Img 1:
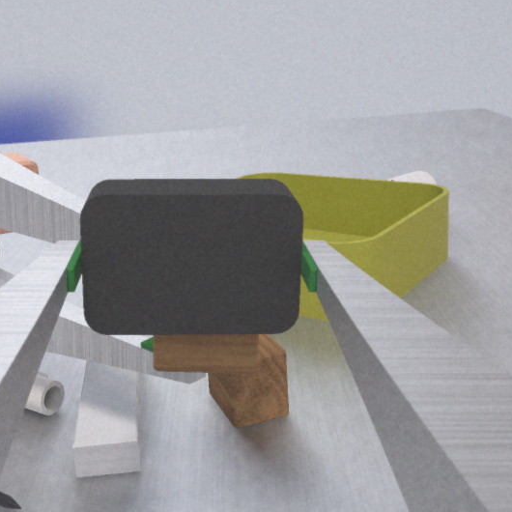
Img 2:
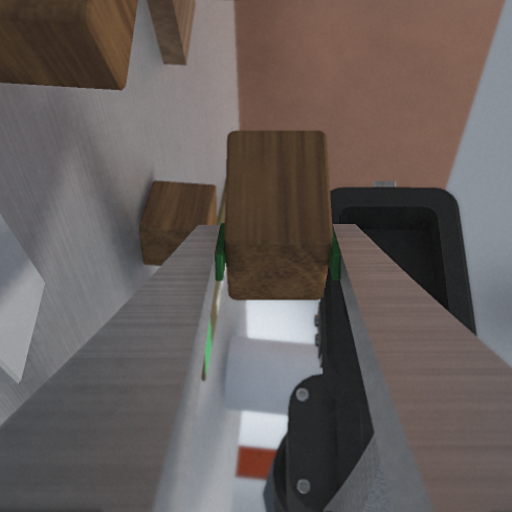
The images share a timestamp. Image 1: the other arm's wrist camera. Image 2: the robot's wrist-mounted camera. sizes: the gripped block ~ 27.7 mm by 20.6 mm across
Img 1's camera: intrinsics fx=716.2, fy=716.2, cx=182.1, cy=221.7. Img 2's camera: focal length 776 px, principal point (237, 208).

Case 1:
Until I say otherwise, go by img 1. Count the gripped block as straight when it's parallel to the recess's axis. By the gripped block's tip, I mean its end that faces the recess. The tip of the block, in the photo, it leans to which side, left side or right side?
left
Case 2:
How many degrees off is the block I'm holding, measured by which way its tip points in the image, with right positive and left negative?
-2.5°
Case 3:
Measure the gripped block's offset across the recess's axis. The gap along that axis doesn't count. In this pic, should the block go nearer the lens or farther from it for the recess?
Nearer
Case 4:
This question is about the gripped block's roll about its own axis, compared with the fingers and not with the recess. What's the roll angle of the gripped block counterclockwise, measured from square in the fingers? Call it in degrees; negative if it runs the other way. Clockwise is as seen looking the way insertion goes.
0.0
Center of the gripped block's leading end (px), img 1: (205, 338)
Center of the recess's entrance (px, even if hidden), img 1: (201, 246)
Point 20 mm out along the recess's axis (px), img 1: (198, 224)
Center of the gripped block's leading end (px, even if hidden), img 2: (275, 246)
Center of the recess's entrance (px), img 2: (392, 263)
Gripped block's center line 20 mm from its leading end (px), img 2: (277, 195)
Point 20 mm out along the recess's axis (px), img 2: (405, 219)
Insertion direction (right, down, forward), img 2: [0.04, 0.52, 0.86]
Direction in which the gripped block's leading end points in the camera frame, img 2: [0.02, 0.55, 0.83]
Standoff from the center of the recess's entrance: 5 mm
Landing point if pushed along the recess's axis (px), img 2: (275, 256)
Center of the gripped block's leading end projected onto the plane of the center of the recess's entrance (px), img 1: (206, 346)
